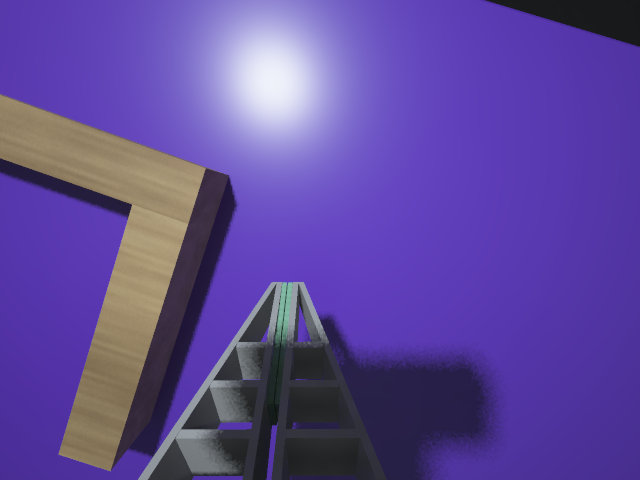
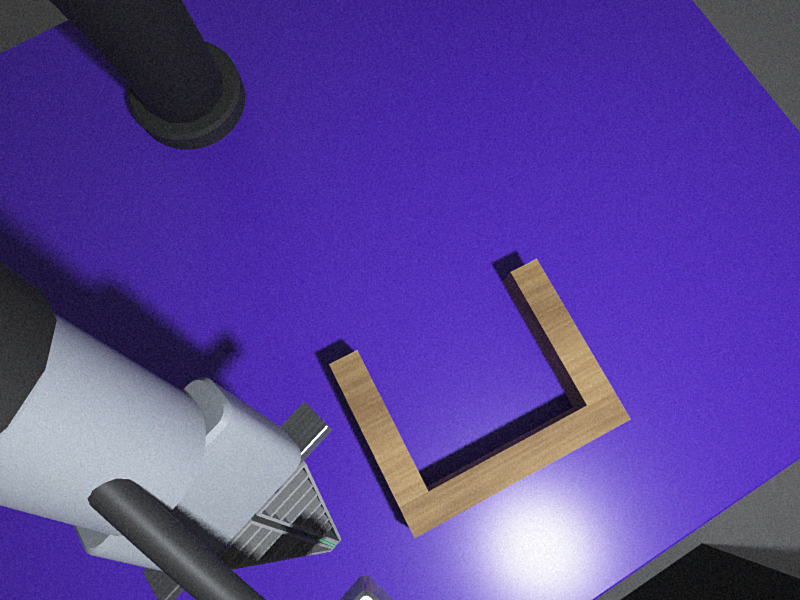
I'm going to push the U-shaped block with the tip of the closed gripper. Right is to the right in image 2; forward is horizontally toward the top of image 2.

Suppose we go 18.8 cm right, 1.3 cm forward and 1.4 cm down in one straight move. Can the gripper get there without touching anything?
Yes
